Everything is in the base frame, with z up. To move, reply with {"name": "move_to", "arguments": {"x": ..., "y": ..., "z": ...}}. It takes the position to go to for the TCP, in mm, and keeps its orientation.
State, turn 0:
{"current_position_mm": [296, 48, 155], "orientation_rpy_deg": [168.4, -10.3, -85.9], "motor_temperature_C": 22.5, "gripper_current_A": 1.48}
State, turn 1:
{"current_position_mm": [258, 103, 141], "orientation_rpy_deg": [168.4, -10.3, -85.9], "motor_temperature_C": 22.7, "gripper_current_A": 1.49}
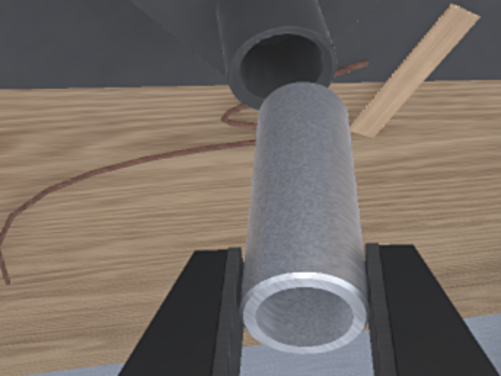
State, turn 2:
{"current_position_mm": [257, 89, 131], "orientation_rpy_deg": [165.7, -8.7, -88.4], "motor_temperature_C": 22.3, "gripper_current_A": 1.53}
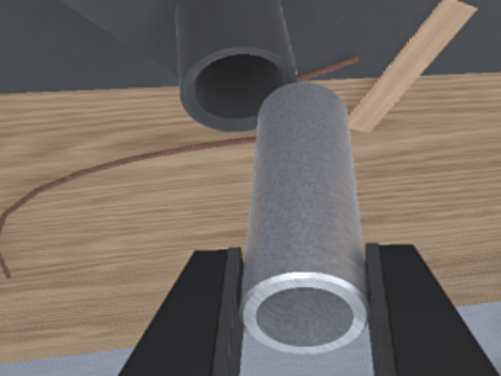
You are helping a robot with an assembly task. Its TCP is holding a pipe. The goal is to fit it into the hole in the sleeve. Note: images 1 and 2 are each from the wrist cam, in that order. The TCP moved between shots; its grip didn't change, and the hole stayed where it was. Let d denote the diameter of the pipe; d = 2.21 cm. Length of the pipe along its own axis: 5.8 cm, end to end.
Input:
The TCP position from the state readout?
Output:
[257, 89, 131]

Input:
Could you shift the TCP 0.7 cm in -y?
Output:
{"name": "move_to", "arguments": {"x": 257, "y": 82, "z": 131}}

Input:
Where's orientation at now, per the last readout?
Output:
[165.7, -8.7, -88.4]
